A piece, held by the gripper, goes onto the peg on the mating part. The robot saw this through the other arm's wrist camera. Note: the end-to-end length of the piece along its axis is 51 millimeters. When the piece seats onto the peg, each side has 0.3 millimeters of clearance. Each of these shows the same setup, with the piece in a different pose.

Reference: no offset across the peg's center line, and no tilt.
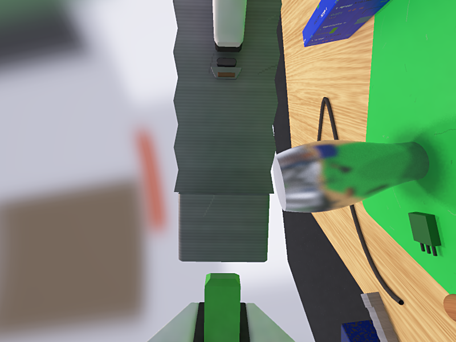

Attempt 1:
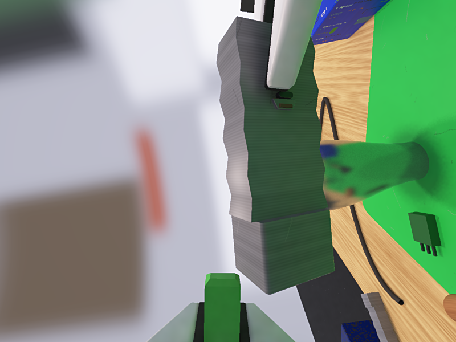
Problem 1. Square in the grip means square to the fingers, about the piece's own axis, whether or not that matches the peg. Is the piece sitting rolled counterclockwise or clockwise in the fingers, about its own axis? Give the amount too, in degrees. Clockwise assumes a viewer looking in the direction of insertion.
24 degrees counterclockwise

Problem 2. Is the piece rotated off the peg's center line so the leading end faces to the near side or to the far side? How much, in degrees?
5 degrees to the near side

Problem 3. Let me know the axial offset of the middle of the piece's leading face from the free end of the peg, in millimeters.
1.8

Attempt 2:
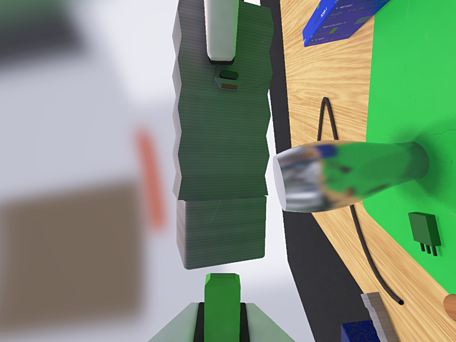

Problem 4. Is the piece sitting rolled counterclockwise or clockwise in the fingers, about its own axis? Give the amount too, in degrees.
19 degrees counterclockwise

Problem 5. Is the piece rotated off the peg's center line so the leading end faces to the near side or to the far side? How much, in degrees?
1 degree to the near side

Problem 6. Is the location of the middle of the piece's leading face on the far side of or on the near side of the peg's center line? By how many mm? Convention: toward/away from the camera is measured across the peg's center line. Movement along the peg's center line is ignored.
1.5 mm to the far side

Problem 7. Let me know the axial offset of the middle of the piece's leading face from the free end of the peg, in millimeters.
5.3

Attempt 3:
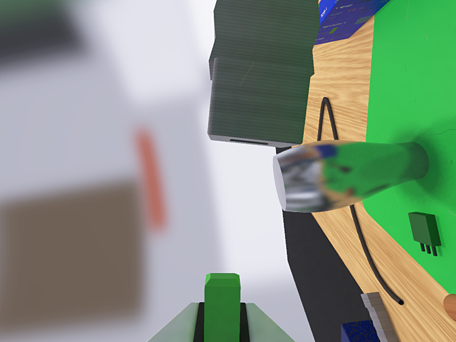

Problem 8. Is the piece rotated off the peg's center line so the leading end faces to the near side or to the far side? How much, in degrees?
3 degrees to the near side

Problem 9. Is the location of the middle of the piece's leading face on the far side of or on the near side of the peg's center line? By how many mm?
0.8 mm to the near side

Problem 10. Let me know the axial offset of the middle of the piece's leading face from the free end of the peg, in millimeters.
29.5
